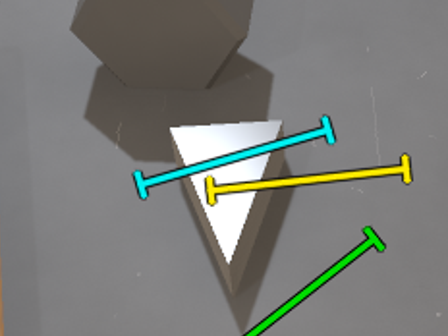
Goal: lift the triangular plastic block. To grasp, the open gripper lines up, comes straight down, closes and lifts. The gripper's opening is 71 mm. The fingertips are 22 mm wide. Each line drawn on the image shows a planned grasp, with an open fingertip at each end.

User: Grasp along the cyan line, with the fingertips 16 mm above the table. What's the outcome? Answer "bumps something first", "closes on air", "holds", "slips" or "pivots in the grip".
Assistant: holds
